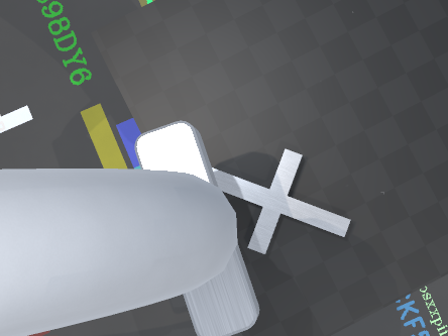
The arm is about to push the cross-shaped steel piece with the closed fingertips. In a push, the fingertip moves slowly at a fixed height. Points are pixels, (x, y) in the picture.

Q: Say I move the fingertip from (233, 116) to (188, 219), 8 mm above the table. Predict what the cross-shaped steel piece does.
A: It slides, and turns counterclockwise by about 35° (seen from above).
